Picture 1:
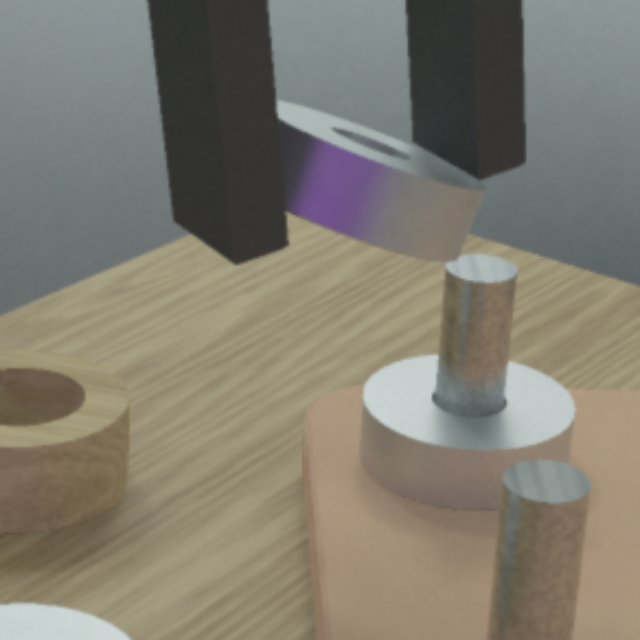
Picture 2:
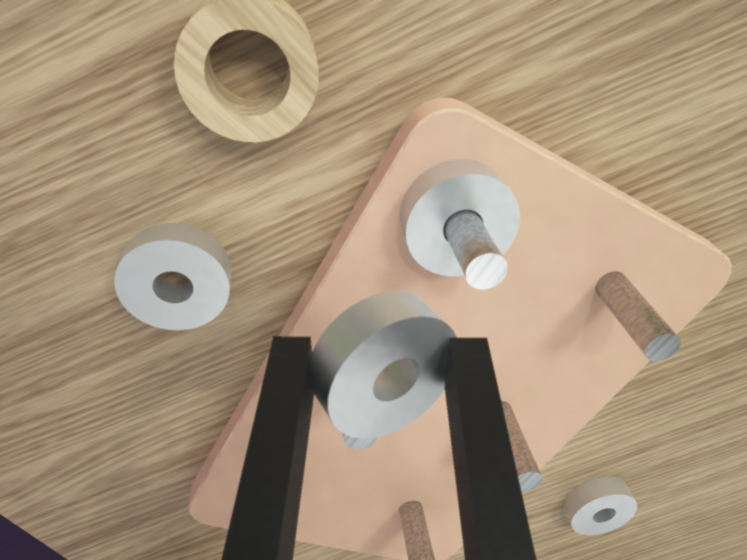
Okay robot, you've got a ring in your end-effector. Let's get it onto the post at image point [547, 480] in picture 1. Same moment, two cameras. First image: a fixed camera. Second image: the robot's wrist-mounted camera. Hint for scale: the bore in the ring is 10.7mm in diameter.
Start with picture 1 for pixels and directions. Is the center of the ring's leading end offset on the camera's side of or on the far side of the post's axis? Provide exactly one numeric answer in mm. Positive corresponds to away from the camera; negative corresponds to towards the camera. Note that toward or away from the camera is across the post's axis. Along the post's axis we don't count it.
36

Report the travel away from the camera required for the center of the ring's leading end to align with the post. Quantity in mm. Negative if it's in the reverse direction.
-36

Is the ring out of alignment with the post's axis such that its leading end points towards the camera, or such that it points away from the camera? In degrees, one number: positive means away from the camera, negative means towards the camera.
-13

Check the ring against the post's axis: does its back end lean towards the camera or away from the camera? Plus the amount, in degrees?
13 degrees away

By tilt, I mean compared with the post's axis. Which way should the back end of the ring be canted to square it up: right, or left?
It should be canted left.

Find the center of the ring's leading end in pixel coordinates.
[344, 215]

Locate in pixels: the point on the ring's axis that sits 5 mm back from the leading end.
[359, 178]

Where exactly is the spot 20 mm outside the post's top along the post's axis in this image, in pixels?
[565, 314]

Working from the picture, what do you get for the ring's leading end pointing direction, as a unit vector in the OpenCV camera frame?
[-0.36, 0.92, 0.17]

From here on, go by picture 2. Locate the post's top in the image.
[361, 437]

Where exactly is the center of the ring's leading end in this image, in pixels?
[373, 351]

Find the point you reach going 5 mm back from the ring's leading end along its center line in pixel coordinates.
[385, 366]

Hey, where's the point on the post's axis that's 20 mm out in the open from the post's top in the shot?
[370, 501]

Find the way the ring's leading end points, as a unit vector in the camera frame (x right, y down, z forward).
[-0.48, -0.50, 0.72]

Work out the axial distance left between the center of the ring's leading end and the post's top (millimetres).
15

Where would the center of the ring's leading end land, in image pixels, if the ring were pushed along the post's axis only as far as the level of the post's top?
[364, 308]

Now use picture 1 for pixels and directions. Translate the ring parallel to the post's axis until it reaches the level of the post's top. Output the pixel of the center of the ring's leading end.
[338, 326]

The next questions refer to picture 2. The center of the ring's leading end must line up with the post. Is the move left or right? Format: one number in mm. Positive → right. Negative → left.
-6
